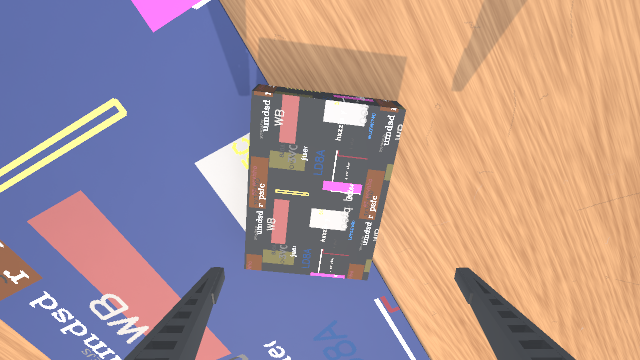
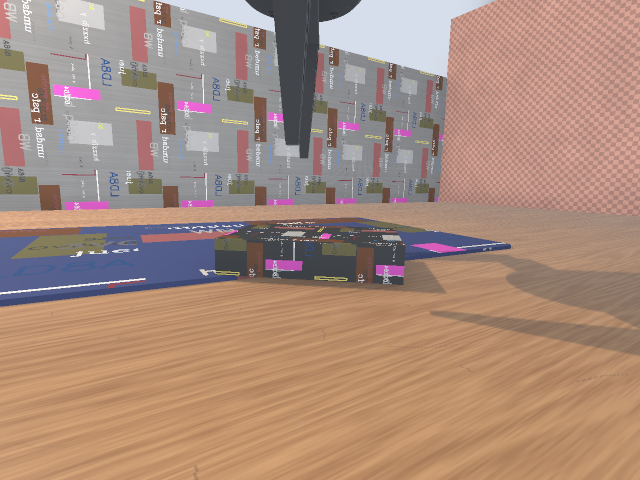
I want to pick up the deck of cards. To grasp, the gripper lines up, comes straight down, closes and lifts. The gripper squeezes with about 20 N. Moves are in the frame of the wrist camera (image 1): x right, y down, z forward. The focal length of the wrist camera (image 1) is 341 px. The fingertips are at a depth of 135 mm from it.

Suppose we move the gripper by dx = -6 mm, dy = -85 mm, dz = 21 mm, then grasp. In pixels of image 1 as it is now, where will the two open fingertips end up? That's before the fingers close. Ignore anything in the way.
(223, 72) and (422, 74)

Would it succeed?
No
